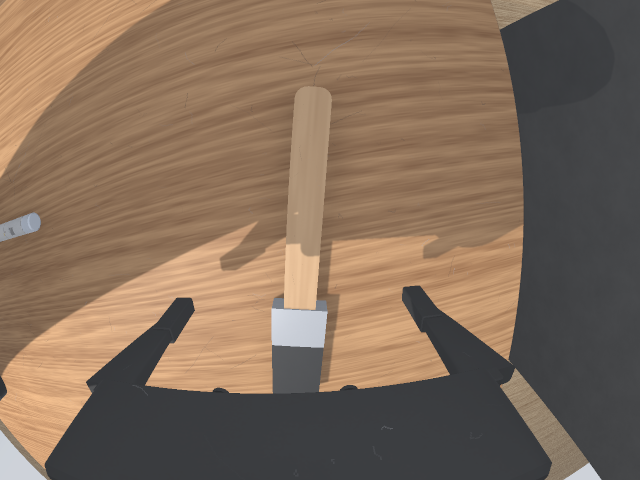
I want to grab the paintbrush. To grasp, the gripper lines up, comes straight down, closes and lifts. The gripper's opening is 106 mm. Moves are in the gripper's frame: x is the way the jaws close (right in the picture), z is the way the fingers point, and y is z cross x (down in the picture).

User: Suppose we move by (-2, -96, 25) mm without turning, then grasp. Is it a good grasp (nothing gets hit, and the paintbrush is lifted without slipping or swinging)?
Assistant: Yes

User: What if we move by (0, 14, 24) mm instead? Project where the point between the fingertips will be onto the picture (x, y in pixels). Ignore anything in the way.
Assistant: (298, 301)

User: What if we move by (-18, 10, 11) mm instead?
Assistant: (263, 309)
